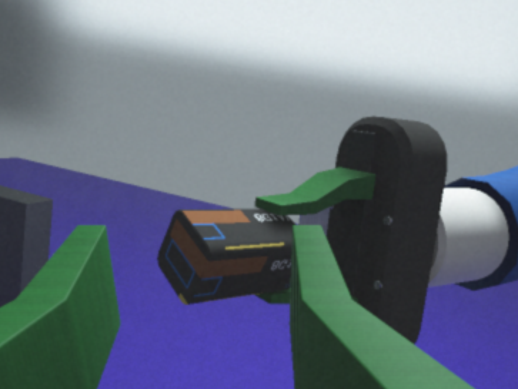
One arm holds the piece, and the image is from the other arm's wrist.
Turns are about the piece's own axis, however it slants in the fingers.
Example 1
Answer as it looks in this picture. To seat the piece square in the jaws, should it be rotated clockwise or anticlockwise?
Anticlockwise
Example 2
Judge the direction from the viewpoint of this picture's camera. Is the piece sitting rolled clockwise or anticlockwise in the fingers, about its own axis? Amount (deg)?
Clockwise, 25.4°
